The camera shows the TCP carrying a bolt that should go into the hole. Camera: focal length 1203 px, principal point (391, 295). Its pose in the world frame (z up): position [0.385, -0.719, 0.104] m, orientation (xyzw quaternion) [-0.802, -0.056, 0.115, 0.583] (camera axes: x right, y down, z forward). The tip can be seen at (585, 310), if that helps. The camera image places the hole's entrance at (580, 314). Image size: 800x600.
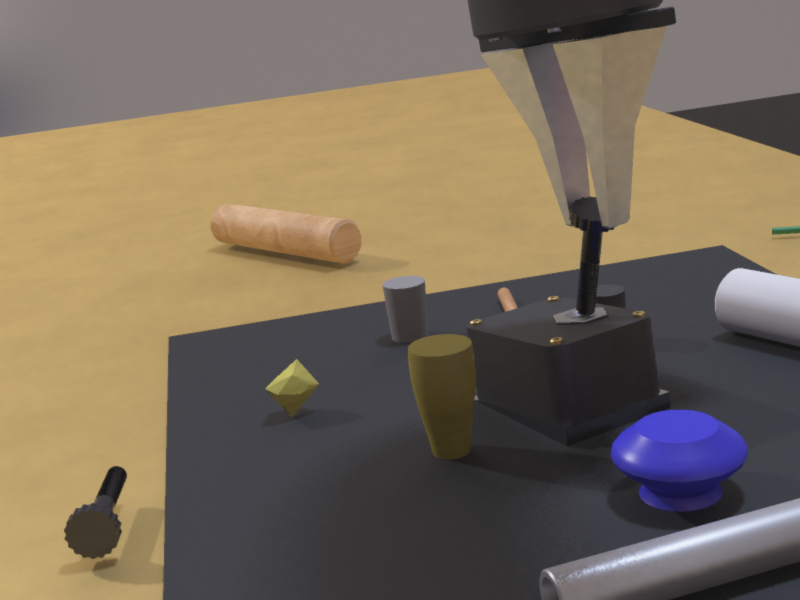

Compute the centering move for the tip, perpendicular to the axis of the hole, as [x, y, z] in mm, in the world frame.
[-2.5, 1.7, -0.3]

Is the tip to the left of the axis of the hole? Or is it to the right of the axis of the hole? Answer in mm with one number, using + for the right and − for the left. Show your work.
Tip at (585, 310), hole at (580, 314)
Gap along the axis ≈ 1.6 mm
Pushed straight in, it lands at (585, 314)
Its miss has a component of 5.6 px to the right
Scale that way ≈ 2.47 px/mm
Offset = 5.6 / 2.47 = 2.3 mm
Answer: 2.3

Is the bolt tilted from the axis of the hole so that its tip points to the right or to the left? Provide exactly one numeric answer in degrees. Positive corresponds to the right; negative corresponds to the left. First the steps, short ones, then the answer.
Tip at (585, 310)
30 mm back along its center line: (591, 248)
If it were straight, that would be at (575, 239)
The difference has a component of 14.4 px to the right
At about 2.54 px/mm, that's 14.4 / 2.54 = 5.7 mm
Its rear end leans asin(5.7 / 30) = 11° that way, so its tip points to the left
Answer: -11

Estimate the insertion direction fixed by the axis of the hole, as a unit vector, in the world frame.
[0.07, -0.07, -0.99]

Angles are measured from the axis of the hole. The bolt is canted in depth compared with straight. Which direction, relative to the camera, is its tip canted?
Away from the camera

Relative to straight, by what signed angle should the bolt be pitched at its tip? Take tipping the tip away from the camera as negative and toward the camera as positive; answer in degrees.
+21°

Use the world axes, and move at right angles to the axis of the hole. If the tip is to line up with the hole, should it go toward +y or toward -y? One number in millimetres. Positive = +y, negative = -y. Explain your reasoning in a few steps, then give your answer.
Move to the right ≈ -2.2 mm, along [0.99, 0.12, 0.06]
Move further from the camera ≈ 2.0 mm, along [-0.11, 0.99, -0.08]
y: -2.2 × 0.12 + 2.0 × 0.99 = 1.7 mm
Answer: 1.7
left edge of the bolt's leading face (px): (575, 310)
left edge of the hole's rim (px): (568, 315)
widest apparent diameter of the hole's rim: 24 px
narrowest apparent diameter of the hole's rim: 6 px
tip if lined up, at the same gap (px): (579, 310)
